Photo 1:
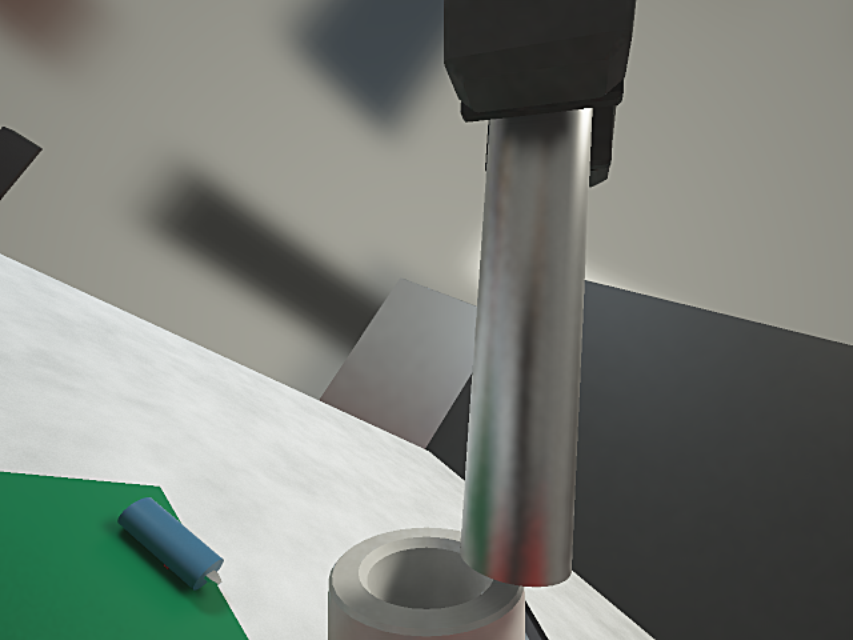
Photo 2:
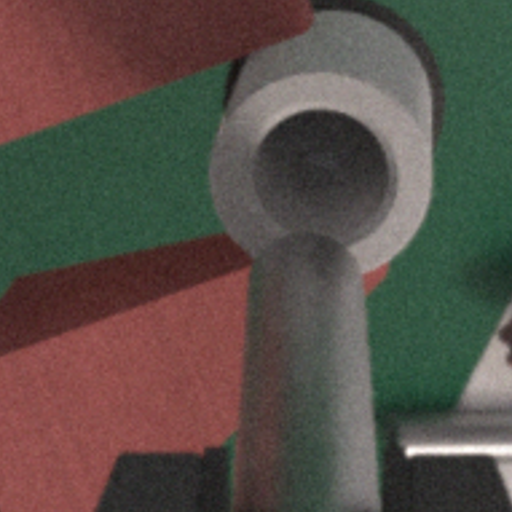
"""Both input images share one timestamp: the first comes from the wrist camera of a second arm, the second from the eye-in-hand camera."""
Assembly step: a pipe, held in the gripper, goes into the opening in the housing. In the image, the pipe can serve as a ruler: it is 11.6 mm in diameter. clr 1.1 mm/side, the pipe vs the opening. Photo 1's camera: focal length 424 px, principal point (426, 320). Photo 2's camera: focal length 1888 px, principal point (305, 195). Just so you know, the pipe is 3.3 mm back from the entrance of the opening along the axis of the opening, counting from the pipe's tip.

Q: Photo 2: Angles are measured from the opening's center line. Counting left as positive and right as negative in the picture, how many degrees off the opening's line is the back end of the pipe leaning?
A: -4°
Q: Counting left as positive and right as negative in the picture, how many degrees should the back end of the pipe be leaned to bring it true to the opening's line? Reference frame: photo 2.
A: 4°
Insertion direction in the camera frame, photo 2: [0.06, -0.30, 0.95]
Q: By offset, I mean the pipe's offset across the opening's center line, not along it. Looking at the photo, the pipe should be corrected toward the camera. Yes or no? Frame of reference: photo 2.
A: Yes
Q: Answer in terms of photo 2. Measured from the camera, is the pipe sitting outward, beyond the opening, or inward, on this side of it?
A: Outward
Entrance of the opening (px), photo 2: (320, 177)
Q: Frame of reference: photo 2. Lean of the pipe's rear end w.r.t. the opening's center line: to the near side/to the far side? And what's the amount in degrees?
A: 3° to the far side
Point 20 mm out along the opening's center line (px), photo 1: (426, 394)
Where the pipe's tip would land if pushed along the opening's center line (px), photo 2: (307, 274)
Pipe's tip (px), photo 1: (514, 557)
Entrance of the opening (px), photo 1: (426, 567)
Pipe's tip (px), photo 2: (305, 285)
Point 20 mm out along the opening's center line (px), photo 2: (307, 242)
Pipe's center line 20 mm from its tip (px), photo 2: (305, 376)
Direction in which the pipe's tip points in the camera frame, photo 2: [0.00, -0.36, 0.93]
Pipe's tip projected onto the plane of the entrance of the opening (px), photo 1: (514, 589)
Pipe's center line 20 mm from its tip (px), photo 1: (525, 369)
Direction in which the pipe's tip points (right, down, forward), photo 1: [-0.08, 0.99, -0.10]
